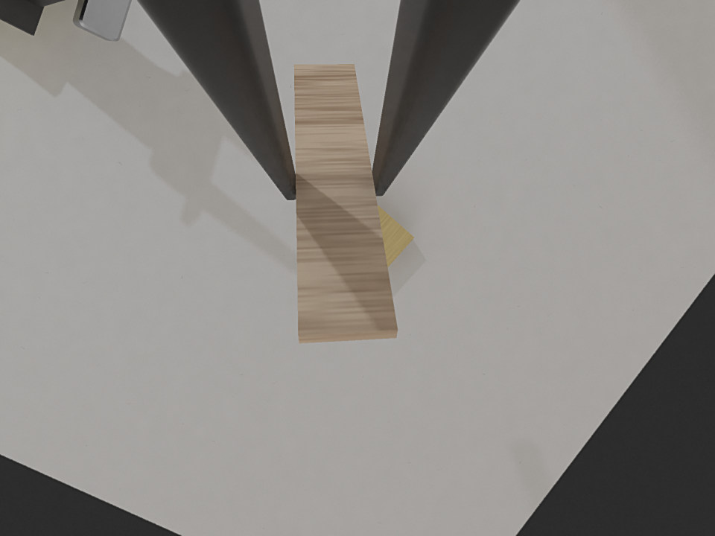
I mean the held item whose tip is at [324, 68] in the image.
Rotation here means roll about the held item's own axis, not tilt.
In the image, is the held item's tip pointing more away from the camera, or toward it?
Away
